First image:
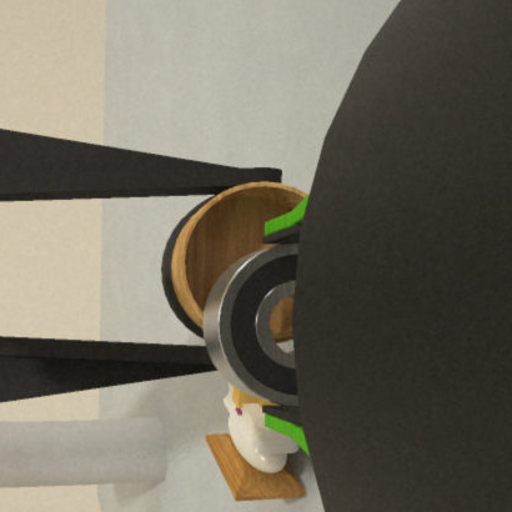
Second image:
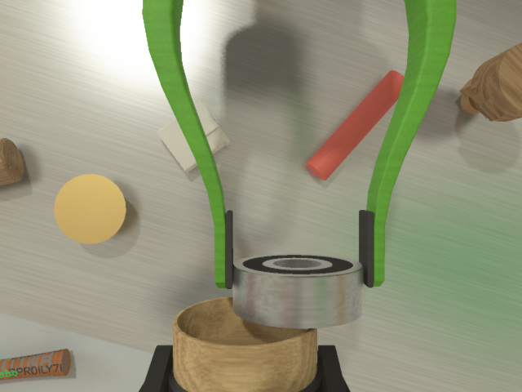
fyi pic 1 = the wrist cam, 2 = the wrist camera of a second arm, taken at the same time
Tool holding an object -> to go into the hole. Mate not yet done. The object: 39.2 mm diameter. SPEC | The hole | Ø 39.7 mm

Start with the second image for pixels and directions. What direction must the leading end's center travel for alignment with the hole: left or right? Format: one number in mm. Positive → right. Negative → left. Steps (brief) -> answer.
Leading end at (297, 307), hole at (245, 317)
Gap along the axis ≈ 1.3 mm
Pushed straight in, it lands at (297, 312)
Its miss has a component of 51.8 px right
Scale that way ≈ 3.34 px/mm
Offset = 51.8 / 3.34 = 15.5 mm
=> -15.5
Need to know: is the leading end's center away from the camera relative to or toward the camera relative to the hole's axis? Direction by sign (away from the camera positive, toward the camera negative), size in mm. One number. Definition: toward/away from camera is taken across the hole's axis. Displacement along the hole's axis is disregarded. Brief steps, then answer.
The second image: leading end at (297, 307), hole at (245, 317)
The first image: leading end at (279, 324), hole at (262, 263)
Let g be the gap along the axis, d the offset away from the second image's camera, and s the offset to the right in the second image
s ≈ 15.5 mm
In the second image it looks 2.5 mm out along the axis: 0.94 g + 0.34 d - 0.02 s = 2.5
In the first image it looks -0.8 mm out along the axis: 0.29 g + 0.89 d - 0.35 s = -0.8
Solving: g = 1.3 mm, d = 4.8 mm
=> 4.8
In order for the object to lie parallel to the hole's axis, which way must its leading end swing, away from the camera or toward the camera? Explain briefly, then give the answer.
If it were straight, the object would be seen about 71° from end-on
It's seen about 75° from end-on
Its tail end leans 75 - 71 = 4° away from the camera, so its leading end points toward the camera
=> away
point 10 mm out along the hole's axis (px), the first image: (275, 259)
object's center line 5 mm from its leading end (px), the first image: (287, 324)
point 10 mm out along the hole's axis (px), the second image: (245, 284)
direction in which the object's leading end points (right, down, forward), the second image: [0.00, 1.00, 0.02]
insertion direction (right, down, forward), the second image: [0.00, 1.00, 0.08]
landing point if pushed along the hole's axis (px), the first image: (277, 324)
